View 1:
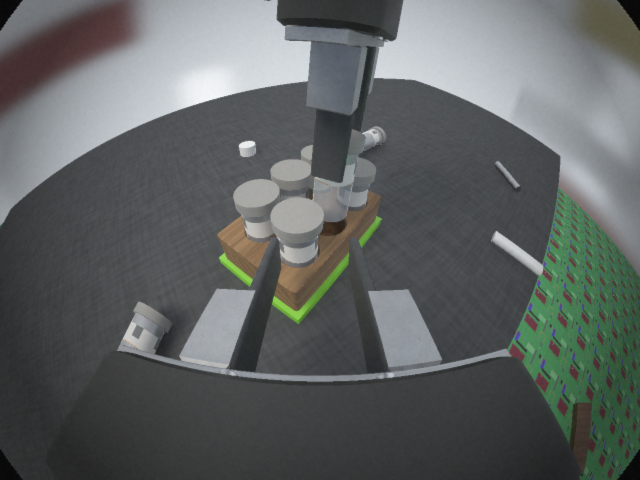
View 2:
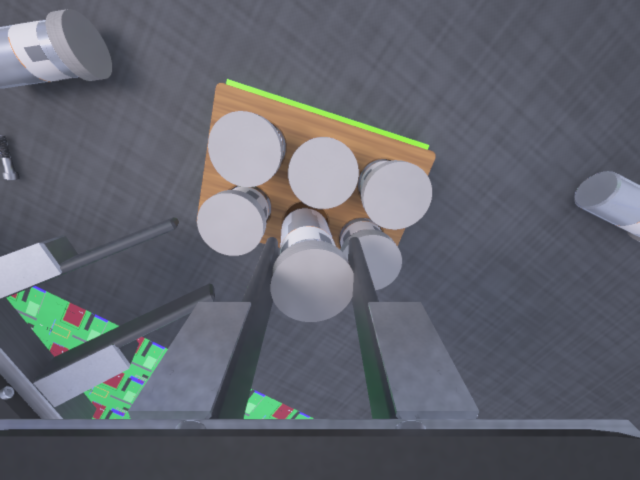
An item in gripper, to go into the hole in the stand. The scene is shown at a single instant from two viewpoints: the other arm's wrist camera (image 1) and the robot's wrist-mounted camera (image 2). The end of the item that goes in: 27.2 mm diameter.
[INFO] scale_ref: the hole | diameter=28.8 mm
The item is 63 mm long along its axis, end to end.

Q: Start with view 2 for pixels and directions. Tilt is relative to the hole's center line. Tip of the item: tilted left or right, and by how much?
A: Left by 6°
